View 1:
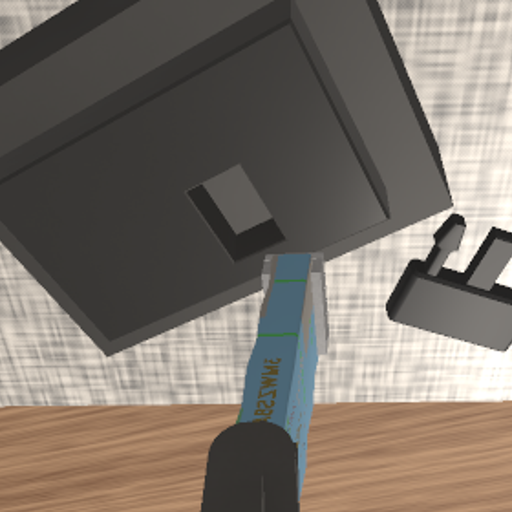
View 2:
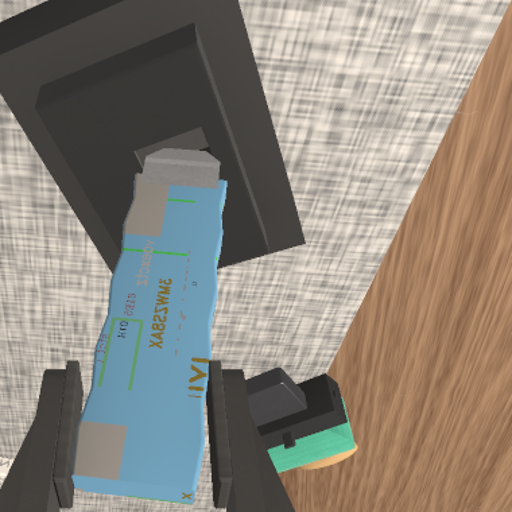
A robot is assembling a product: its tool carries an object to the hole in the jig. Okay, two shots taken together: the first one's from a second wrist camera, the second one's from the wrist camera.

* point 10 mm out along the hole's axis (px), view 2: (176, 178)

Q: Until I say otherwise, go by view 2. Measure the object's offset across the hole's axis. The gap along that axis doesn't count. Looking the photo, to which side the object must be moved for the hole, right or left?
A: Left

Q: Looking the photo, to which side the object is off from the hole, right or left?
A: Right
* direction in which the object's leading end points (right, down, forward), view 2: [0.13, -0.79, 0.60]

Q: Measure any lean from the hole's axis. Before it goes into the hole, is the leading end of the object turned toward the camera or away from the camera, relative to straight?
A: toward

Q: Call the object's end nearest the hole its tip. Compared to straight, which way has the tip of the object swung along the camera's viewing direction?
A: Toward the camera
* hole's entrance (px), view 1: (236, 216)

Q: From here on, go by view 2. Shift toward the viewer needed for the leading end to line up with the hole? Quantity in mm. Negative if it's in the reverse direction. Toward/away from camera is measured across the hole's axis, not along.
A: -13.1
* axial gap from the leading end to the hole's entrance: 21.3 mm
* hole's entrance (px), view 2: (175, 158)

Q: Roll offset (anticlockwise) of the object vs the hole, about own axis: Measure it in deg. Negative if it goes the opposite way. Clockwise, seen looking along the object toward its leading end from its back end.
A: -22
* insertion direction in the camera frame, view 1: [0.00, -0.74, 0.67]
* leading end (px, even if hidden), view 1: (301, 277)
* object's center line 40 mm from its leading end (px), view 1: (280, 406)
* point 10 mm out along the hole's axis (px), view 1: (235, 244)
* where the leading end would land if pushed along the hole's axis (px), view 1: (300, 216)
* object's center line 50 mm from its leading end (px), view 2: (159, 320)
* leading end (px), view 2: (184, 159)
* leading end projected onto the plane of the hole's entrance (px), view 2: (182, 115)

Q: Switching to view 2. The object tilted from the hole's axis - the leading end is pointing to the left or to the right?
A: right
